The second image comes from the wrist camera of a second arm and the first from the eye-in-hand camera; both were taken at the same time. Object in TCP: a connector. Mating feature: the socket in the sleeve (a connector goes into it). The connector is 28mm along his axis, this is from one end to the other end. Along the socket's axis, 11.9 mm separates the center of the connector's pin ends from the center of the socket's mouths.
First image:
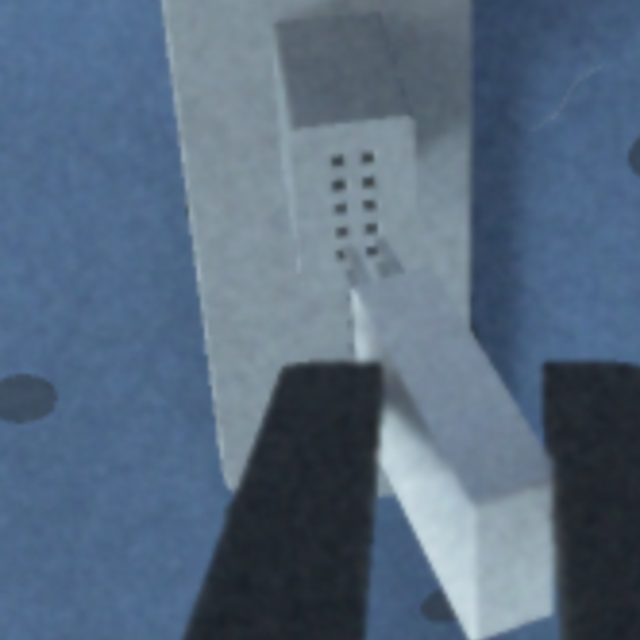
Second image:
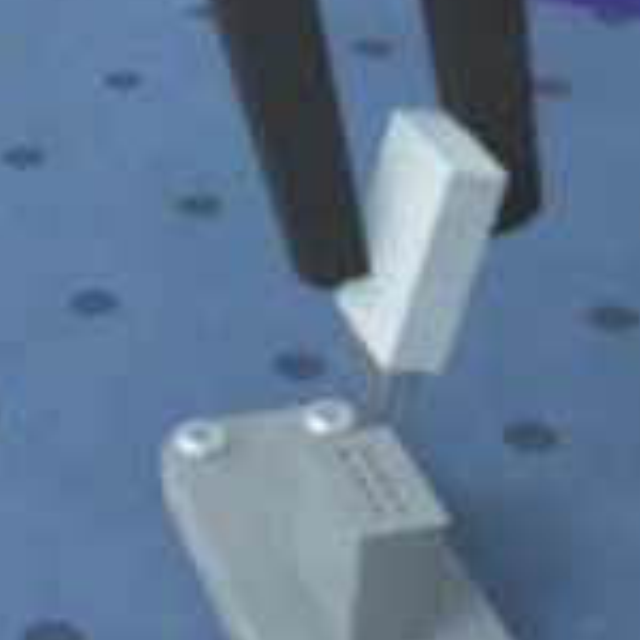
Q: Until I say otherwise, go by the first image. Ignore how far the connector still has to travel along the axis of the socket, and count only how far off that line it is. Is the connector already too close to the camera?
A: Yes
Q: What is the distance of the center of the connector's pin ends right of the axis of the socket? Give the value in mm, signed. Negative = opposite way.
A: -0.8
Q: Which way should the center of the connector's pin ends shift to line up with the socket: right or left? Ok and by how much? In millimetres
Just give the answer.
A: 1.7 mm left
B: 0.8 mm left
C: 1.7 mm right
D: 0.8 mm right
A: D
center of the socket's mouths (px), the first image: (356,207)
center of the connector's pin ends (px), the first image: (366,294)
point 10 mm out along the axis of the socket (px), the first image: (373,284)
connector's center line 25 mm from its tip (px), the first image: (493,525)
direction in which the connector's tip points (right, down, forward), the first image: [-0.39, -0.52, 0.76]
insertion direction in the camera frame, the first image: [-0.19, -0.57, 0.80]
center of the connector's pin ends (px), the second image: (372,386)
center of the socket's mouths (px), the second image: (373,479)
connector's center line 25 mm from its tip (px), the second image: (440,172)
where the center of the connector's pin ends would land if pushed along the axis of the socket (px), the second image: (363,476)
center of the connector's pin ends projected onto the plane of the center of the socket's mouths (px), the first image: (345,201)
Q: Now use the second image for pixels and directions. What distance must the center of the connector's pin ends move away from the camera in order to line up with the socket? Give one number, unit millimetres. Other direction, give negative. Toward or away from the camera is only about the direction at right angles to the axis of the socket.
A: -0.4
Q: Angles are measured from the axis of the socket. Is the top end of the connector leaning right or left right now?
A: Right
